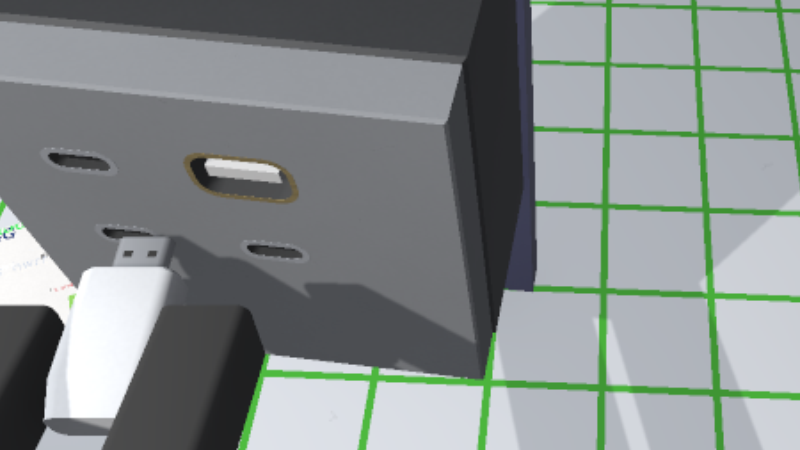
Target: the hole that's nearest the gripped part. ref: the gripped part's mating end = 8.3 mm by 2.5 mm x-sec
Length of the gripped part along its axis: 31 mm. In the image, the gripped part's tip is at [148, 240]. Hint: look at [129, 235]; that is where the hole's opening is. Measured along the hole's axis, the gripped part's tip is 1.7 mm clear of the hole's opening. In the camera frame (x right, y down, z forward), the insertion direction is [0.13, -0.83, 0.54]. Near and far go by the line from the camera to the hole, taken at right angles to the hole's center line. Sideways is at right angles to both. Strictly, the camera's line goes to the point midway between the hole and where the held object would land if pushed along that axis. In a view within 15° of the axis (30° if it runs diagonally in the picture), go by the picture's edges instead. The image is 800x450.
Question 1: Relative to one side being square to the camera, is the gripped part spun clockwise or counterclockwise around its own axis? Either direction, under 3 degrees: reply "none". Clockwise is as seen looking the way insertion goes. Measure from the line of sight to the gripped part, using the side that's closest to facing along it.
Counterclockwise

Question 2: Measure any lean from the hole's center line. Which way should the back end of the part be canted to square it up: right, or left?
It should be canted left.

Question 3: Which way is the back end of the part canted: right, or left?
It's canted right.

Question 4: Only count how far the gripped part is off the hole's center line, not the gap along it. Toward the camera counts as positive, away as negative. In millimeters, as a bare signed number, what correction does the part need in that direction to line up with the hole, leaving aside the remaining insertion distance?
-3.9

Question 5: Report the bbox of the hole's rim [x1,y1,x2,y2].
[101, 227, 157, 242]

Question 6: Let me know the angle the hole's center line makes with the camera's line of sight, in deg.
62

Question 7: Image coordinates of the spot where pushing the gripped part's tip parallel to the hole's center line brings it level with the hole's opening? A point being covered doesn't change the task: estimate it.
[152, 231]
